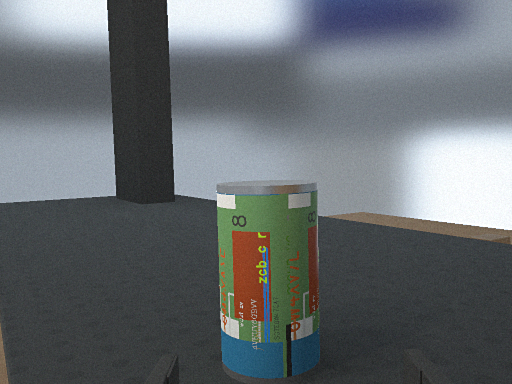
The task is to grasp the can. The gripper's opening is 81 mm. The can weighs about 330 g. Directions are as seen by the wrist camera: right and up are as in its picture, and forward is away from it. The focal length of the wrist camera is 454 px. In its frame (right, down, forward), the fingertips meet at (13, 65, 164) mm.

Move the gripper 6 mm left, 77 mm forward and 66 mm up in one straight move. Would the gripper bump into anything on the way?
No.
